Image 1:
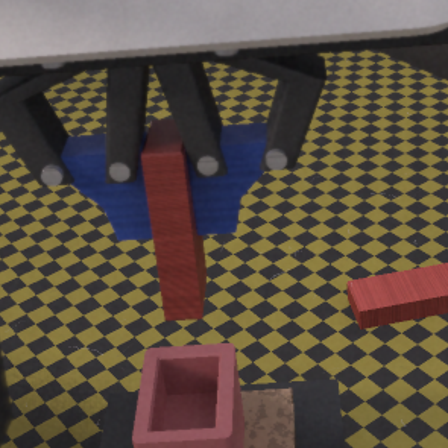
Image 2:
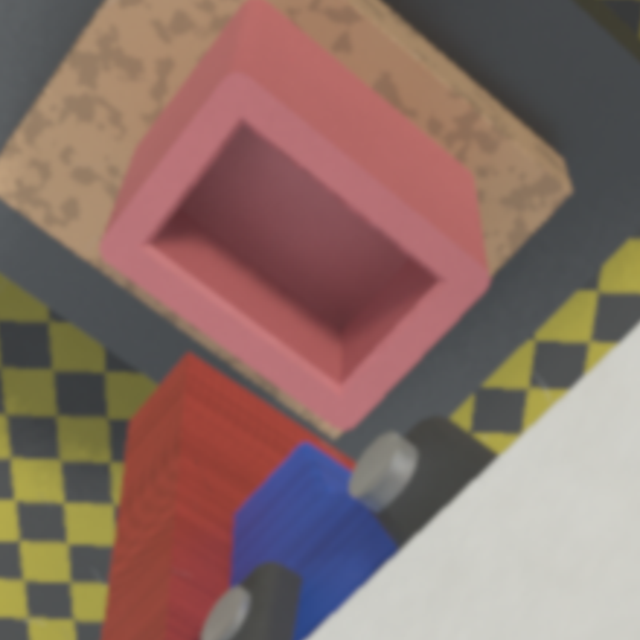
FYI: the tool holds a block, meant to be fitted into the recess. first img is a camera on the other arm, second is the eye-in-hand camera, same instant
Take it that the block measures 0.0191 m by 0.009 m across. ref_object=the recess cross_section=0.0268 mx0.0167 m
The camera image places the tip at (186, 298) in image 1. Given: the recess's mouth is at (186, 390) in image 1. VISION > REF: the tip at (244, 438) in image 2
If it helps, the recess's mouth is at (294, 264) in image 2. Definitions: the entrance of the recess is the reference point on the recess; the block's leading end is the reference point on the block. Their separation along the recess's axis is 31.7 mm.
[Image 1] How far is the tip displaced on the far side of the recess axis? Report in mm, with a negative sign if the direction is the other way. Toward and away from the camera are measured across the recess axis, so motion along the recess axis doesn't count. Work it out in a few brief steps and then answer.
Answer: Image 1: tip at (186, 298), recess at (186, 390)
Image 2: tip at (244, 438), recess at (294, 264)
Let g be the gap along the axis, d the offset away from image 1's camera, and s the offset to the right in image 1
s ≈ 4.2 mm
In image 1 it looks 21.9 mm out along the axis: 0.72 g + 0.69 d - 0.01 s = 21.9
In image 2 it looks -2.9 mm across the axis (right is positive): 0.92 d - 0.39 s = -2.9
Solving: g = 31.8 mm, d = -1.4 mm
Answer: -1.4
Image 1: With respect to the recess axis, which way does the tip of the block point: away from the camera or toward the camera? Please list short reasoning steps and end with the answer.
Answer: Tip at (186, 298)
30 mm back along its center line: (173, 191)
If it were straight, that would be at (170, 196)
The difference has a component of 5.4 px away from the camera
At about 2.31 px/mm, that's 5.4 / 2.31 = 2.3 mm
Its tail end leans asin(2.3 / 30) = 4° that way, so its tip points toward the camera
Answer: toward
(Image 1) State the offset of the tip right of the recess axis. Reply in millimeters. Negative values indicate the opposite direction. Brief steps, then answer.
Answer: Tip at (186, 298), recess at (186, 390)
Gap along the axis ≈ 31.7 mm
Pushed straight in, it lands at (202, 390)
Its miss has a component of 15.9 px right
Scale that way ≈ 3.78 px/mm
Offset = 15.9 / 3.78 = 4.2 mm
Answer: 4.2
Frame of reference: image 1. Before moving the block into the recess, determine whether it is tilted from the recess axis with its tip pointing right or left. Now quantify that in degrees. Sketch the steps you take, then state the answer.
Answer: Tip at (186, 298)
30 mm back along its center line: (173, 191)
If it were straight, that would be at (170, 196)
The difference has a component of 4.0 px right
At about 4.38 px/mm, that's 4.0 / 4.38 = 0.9 mm
Its tail end leans asin(0.9 / 30) = 2° that way, so its tip points left
Answer: left, 2°
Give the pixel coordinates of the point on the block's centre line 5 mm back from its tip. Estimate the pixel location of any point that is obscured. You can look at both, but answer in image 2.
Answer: (243, 470)
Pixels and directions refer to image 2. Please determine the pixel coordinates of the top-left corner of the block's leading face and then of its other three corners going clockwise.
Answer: (189, 355), (348, 460), (294, 514), (137, 416)
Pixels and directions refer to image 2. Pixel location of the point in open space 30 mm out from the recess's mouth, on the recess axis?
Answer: (280, 400)
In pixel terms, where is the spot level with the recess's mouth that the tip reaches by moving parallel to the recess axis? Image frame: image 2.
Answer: (264, 290)
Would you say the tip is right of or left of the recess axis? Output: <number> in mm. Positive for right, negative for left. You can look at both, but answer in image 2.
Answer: -2.9
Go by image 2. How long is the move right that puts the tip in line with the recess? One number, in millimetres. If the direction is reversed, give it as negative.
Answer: 2.9
